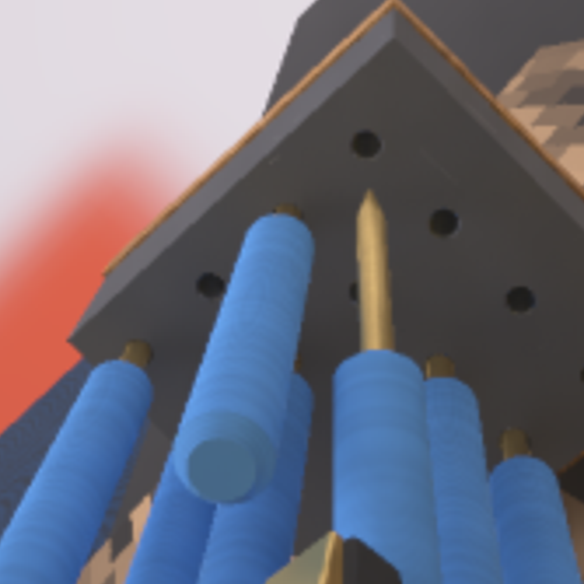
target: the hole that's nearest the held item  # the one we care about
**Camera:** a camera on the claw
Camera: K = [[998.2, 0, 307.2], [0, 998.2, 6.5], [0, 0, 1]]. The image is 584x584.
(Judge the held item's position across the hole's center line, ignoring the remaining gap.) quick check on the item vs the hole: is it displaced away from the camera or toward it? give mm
away from the camera, 3.3 mm

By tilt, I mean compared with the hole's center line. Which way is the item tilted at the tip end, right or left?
Left

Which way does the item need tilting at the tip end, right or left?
Right

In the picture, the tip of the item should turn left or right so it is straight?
right

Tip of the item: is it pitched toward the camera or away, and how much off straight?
Toward, 20°

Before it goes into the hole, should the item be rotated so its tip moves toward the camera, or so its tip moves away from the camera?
It should be rotated so its tip moves away from the camera.

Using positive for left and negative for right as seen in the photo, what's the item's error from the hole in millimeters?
-1.0 mm

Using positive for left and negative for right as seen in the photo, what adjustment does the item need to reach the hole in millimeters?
+1.0 mm
